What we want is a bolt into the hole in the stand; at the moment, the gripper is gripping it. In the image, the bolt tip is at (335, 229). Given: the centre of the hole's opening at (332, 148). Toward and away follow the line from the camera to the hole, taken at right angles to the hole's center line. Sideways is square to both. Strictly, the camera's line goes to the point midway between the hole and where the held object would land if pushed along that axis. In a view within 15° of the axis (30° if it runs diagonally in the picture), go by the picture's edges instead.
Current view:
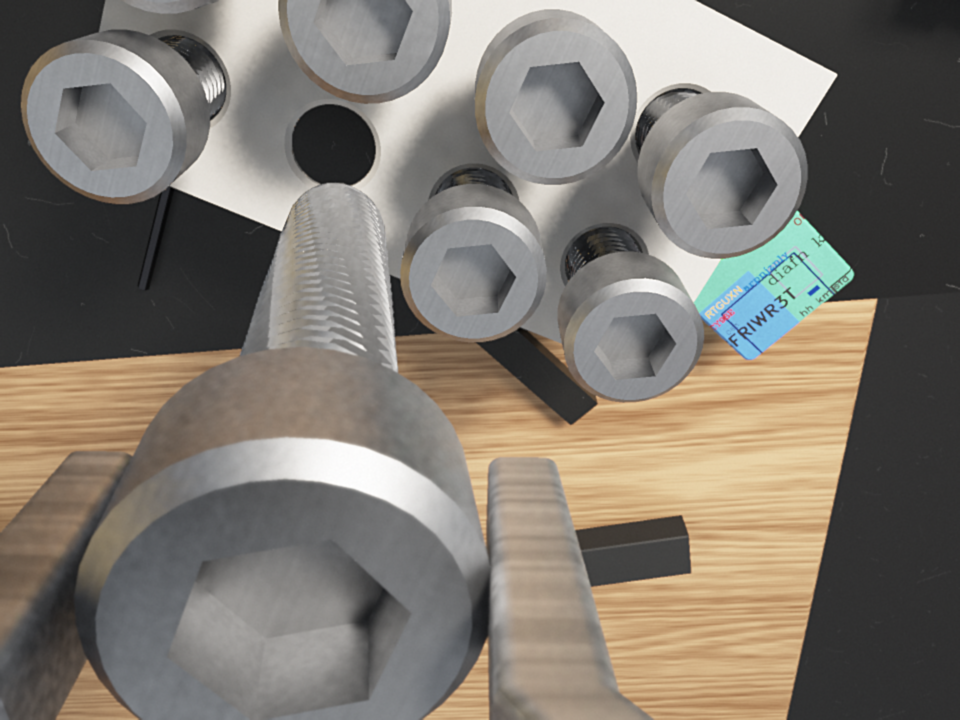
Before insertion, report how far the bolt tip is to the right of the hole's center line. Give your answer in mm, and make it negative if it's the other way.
+9

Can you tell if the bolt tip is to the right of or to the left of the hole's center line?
right

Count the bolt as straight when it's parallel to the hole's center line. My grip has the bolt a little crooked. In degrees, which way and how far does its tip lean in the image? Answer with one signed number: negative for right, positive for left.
4°

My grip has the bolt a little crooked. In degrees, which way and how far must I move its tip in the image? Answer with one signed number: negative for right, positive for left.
-4°

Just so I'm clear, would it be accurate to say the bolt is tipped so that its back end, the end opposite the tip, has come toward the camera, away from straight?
Yes
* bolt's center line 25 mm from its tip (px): (331, 266)
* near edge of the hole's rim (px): (352, 111)
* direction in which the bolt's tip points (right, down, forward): [-0.13, -0.41, 0.90]
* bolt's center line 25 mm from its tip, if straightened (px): (314, 277)
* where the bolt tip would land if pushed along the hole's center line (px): (363, 167)
